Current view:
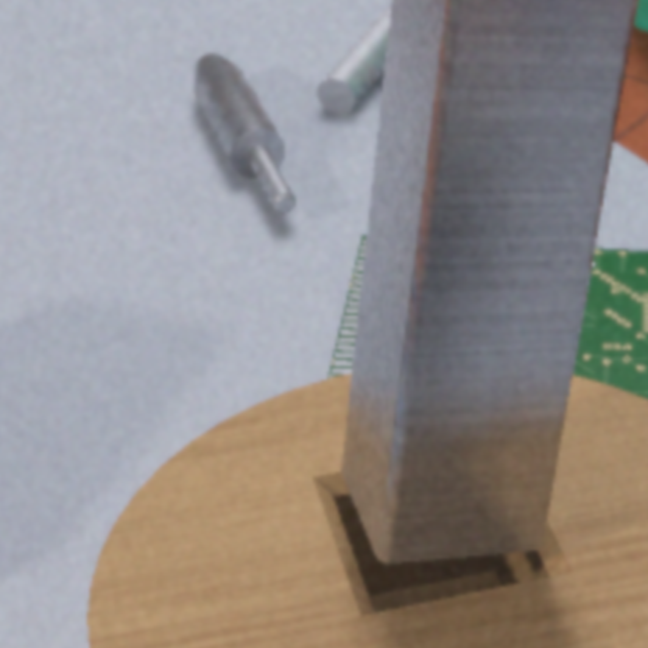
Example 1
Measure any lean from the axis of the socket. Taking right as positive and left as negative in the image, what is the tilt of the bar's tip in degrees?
-6.6°
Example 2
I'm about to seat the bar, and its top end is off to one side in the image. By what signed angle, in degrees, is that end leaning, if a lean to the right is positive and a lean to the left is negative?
6.6°
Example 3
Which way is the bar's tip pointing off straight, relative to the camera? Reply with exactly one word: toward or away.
toward
